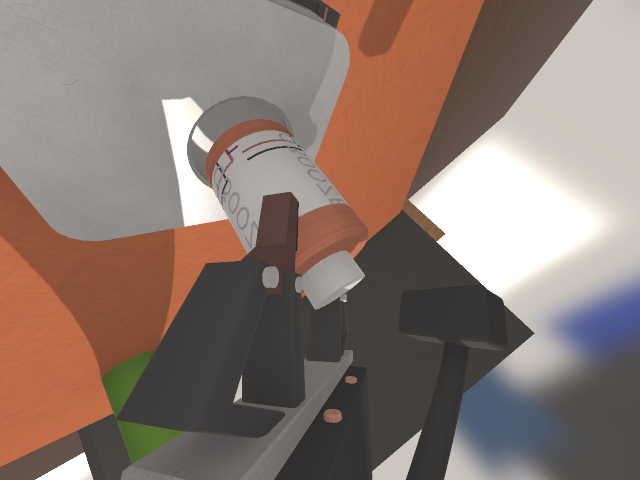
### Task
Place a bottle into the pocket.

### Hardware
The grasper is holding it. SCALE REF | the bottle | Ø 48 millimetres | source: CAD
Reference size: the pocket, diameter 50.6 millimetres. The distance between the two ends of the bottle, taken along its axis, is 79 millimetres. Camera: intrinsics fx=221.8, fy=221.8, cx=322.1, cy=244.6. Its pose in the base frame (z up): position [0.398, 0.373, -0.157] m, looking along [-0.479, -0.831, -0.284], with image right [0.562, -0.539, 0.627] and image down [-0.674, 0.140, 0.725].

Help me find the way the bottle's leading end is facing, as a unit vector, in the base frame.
[0.06, -0.09, -0.99]

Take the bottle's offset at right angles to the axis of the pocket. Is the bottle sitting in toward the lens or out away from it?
out

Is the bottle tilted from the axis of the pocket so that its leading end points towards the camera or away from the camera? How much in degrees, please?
3° towards

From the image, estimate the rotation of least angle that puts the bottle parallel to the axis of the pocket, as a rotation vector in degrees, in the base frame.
[-3, 1, 0]

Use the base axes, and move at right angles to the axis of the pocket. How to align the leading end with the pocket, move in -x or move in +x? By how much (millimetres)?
1 mm +x

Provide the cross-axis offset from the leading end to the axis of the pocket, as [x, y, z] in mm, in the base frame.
[0.9, 2.0, -0.2]

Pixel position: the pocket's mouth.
(246, 153)

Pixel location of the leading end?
(253, 162)

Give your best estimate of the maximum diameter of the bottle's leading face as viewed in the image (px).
87

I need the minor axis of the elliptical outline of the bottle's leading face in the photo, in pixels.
68

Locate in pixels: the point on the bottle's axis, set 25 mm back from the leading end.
(276, 196)

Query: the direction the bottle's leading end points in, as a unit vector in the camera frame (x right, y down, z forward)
[-0.54, -0.78, 0.33]

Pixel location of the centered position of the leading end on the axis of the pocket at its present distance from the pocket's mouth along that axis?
(251, 160)

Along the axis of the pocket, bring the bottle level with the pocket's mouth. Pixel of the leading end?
(249, 156)
